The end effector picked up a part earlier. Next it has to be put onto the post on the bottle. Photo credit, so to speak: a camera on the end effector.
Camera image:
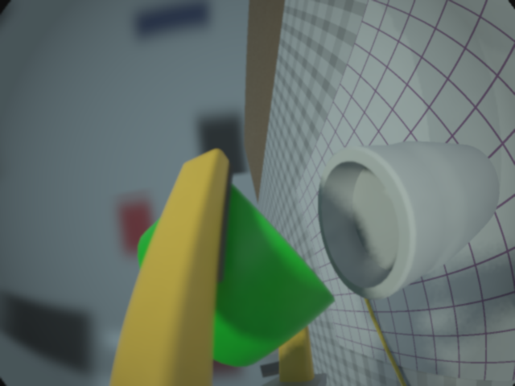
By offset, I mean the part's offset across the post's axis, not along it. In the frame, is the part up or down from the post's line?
It's up from the line in the frame.
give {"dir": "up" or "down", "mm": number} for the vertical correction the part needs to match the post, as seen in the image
{"dir": "down", "mm": 2.5}
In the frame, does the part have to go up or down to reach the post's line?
It has to go down in the frame.
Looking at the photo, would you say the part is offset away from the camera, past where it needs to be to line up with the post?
Yes
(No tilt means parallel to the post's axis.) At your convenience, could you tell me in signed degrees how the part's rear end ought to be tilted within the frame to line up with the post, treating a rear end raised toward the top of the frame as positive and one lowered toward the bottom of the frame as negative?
+31°
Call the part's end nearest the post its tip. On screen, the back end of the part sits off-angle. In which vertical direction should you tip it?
Up
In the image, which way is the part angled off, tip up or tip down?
Tip up
